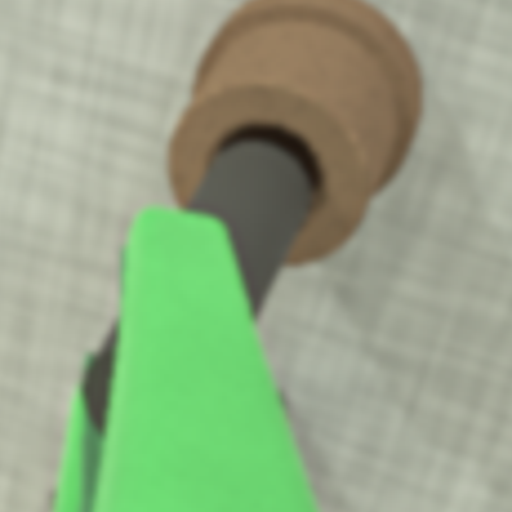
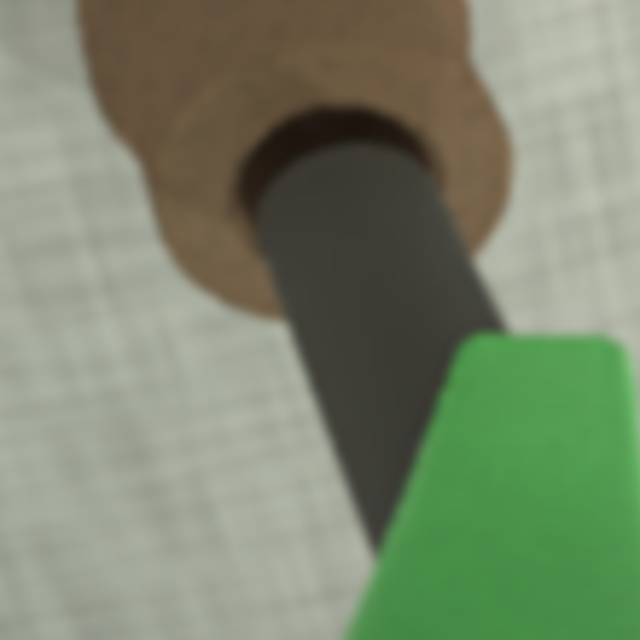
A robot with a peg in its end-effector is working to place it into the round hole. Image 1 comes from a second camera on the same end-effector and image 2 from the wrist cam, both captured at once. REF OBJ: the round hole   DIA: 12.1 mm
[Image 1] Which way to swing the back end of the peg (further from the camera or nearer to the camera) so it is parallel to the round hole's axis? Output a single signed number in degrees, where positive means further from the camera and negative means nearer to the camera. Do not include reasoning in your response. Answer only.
0
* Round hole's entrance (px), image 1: (266,178)
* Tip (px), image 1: (258,191)
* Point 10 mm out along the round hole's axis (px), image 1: (242,222)
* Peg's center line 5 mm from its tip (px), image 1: (246,213)
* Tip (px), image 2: (350,220)
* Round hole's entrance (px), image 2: (337,191)
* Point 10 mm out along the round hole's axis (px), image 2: (376,285)
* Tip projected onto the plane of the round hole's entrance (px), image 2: (338,191)
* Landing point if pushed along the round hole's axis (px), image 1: (265,178)
